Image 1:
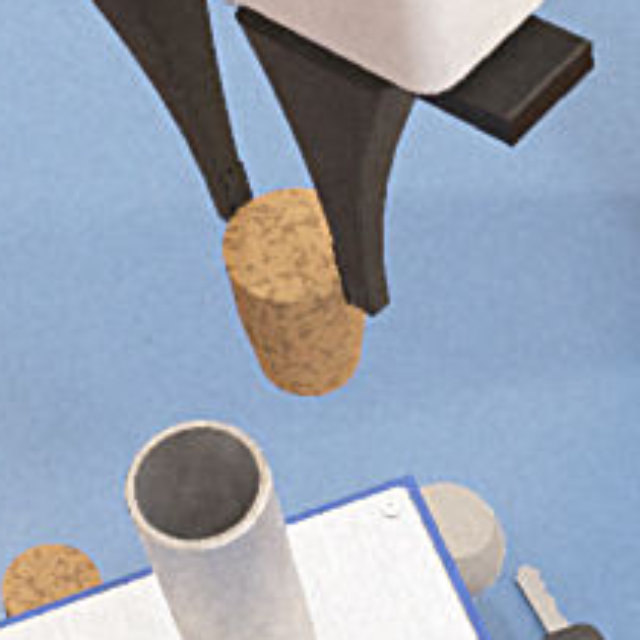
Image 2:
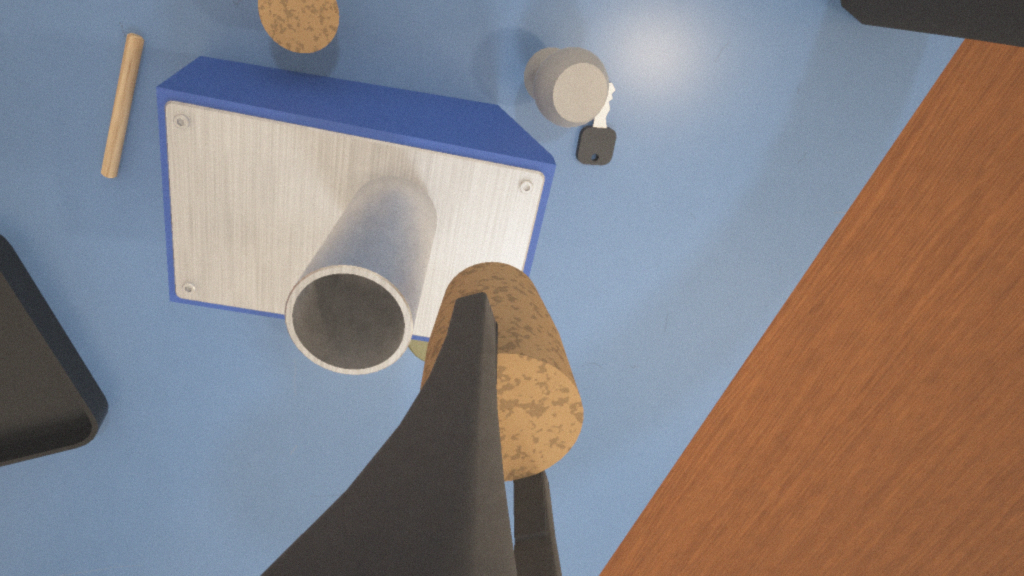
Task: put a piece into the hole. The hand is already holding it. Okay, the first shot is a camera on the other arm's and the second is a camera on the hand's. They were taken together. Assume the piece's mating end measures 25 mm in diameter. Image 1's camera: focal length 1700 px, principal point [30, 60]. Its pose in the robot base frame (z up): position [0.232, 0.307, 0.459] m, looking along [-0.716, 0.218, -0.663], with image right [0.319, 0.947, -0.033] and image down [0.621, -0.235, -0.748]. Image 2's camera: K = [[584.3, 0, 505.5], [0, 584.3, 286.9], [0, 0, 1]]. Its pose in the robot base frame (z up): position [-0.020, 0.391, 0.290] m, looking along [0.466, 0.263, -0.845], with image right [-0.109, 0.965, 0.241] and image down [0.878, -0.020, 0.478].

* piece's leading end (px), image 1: [309, 353]
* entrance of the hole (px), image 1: [196, 482]
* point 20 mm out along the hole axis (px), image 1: [177, 427]
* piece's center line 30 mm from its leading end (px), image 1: [296, 263]
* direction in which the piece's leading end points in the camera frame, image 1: [0.20, 0.68, 0.70]
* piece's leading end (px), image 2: [491, 304]
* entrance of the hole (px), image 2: [348, 323]
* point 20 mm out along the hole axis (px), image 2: [327, 374]
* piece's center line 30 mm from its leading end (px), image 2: [498, 396]
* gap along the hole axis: 0.007 m
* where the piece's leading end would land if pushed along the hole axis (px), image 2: [491, 289]
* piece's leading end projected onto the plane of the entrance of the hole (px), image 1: [314, 373]
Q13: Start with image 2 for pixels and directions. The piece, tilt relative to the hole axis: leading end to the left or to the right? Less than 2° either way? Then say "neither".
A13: left
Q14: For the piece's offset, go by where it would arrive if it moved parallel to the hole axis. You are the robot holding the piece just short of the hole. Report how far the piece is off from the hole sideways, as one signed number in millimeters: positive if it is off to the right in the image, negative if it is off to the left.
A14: +29 mm
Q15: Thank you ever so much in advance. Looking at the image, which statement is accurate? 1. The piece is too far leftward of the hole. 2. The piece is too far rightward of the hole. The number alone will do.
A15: 2
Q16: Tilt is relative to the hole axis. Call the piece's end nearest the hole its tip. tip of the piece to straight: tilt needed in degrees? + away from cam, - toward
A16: +2°
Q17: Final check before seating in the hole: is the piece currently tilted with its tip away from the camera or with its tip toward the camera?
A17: It is tilted with its tip 2° toward the camera.
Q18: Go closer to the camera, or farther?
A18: Farther.
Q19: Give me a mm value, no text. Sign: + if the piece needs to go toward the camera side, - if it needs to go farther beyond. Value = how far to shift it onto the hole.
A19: -16
